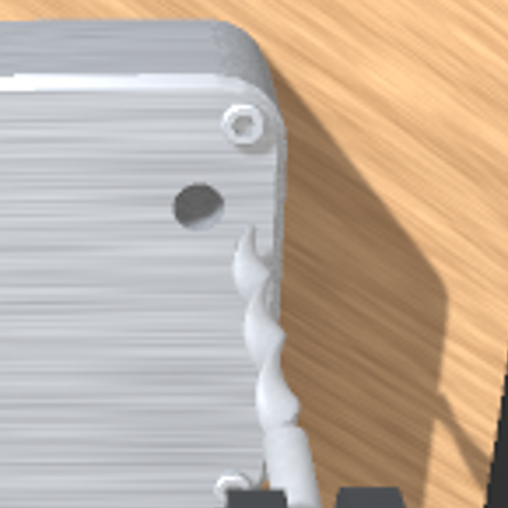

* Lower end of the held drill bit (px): [245, 239]
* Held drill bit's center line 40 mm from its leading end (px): [291, 474]
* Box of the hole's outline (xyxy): [173, 184, 224, 230]
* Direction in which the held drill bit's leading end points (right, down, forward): [-0.09, -0.65, 0.75]
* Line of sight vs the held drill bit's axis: 35°
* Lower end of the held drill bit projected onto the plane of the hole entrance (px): [244, 229]
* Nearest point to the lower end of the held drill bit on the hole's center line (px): [199, 217]
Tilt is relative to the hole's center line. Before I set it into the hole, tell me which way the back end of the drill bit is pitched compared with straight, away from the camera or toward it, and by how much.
Away from the camera by 10°
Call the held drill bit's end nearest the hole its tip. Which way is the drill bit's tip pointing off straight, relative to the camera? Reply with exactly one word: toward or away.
toward
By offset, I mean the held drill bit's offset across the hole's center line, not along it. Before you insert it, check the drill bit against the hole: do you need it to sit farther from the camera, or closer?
Closer
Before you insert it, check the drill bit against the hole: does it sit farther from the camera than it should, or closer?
Farther
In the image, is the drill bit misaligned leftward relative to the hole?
No
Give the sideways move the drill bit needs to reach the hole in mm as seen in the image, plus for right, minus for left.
-5.3 mm
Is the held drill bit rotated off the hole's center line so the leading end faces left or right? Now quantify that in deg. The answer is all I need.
Left, 2°
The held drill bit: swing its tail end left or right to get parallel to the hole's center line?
Left
